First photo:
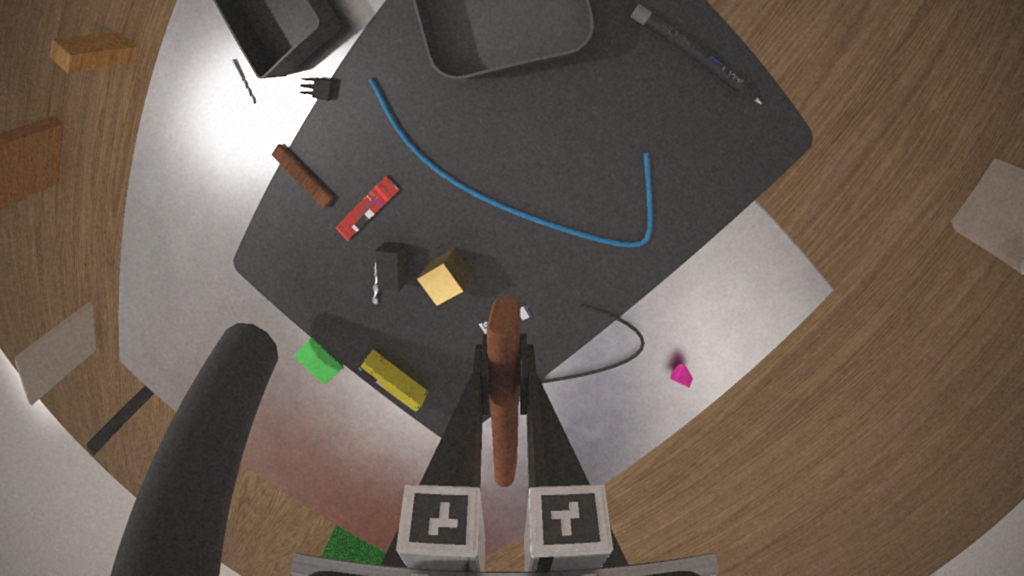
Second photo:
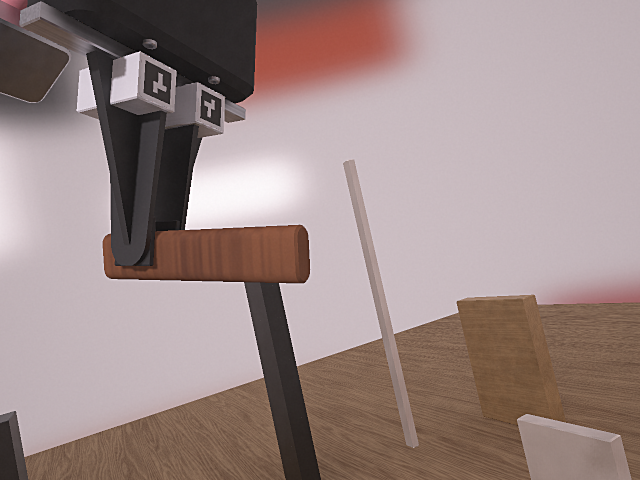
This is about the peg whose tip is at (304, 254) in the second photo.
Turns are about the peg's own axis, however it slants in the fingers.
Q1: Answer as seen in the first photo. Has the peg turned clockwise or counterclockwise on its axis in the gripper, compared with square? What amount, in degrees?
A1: clockwise, 9°
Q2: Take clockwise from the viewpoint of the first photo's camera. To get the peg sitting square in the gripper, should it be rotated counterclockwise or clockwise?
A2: counterclockwise
